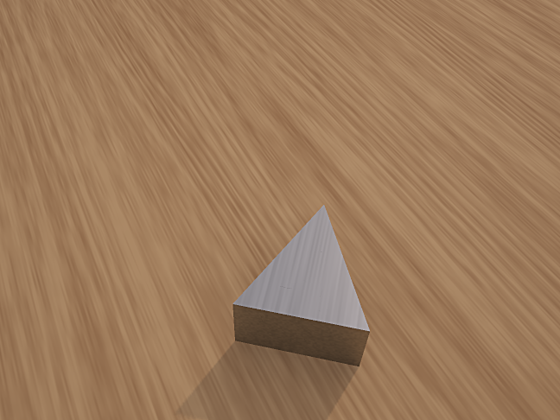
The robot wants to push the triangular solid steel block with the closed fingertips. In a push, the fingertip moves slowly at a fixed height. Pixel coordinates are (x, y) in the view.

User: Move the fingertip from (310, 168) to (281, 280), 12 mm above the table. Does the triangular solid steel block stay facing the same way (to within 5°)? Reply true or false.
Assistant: true
